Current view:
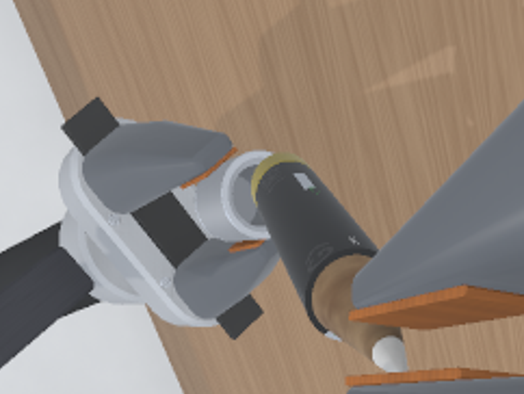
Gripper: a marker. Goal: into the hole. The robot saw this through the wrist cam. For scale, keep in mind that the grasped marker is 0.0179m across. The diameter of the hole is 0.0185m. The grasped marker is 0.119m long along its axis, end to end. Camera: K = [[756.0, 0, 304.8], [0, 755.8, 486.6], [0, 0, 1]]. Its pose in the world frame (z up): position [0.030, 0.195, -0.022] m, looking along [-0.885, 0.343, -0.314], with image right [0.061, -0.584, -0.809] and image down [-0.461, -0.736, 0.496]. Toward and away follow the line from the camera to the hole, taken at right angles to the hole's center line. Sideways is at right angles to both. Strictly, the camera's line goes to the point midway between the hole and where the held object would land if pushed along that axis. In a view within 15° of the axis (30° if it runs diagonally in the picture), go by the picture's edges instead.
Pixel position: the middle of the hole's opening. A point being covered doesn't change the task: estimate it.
[262, 195]
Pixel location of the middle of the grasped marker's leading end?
[282, 186]
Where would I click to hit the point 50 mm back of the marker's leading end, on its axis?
[316, 239]
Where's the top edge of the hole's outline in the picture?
[254, 164]
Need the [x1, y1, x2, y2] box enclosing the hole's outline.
[233, 163, 289, 226]
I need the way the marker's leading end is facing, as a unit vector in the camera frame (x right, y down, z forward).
[-0.17, -0.56, 0.81]
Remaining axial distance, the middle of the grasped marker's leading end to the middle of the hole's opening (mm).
30.8 mm
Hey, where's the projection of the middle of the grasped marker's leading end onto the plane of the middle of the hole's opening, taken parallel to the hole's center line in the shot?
[249, 194]
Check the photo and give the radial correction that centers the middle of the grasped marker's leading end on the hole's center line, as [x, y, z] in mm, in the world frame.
[-0.8, -1.4, -3.6]
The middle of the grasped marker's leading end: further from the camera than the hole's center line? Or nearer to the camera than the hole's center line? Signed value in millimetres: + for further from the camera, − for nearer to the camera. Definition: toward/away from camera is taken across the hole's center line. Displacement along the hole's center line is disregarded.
-3.8
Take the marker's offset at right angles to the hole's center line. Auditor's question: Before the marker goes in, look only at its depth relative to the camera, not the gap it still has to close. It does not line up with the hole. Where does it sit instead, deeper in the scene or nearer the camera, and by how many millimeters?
Nearer the camera, 3.8 mm
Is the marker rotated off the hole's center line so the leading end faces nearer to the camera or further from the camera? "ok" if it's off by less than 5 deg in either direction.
Further
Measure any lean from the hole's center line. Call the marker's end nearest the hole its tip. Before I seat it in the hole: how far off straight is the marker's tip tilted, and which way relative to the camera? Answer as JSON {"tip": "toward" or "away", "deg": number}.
{"tip": "away", "deg": 14}
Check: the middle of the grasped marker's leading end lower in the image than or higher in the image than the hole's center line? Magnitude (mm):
Higher, 1.0 mm
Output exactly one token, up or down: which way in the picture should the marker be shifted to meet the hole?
down
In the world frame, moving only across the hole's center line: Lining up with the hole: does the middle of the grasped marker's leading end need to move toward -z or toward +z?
-z
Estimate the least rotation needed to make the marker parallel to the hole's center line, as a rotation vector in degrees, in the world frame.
[11, 12, 12]
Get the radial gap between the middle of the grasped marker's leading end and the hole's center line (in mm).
4.0 mm
